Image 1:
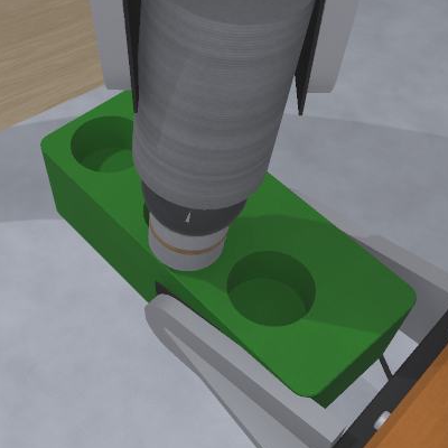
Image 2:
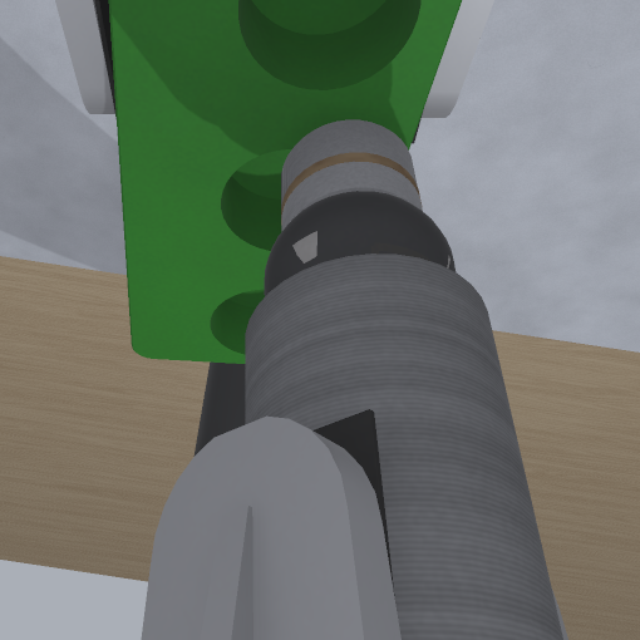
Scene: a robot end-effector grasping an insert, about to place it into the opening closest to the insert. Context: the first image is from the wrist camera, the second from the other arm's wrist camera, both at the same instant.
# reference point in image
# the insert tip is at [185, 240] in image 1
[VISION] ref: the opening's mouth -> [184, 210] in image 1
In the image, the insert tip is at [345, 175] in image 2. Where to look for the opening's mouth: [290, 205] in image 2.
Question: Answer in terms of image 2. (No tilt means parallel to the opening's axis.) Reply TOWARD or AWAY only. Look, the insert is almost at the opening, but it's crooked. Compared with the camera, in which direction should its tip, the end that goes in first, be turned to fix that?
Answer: TOWARD
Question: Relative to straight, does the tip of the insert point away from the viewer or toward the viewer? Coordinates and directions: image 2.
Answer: away
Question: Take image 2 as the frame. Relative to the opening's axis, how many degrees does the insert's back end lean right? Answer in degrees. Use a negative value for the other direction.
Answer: 0
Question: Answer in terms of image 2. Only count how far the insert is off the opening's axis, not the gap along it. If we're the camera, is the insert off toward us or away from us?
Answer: toward us
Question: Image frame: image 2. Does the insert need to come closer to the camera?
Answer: No.
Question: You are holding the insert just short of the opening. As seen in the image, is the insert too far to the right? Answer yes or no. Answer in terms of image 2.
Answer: Yes
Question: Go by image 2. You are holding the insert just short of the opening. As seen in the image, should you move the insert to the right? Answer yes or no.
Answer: No
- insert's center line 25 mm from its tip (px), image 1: [195, 182]
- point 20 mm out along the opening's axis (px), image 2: [294, 297]
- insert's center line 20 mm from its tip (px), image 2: [355, 262]
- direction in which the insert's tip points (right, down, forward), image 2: [0.02, -0.78, 0.63]
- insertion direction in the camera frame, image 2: [0.01, -0.83, 0.56]
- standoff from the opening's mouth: 2 mm
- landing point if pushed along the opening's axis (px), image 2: [345, 167]
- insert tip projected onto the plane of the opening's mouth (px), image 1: [185, 243]
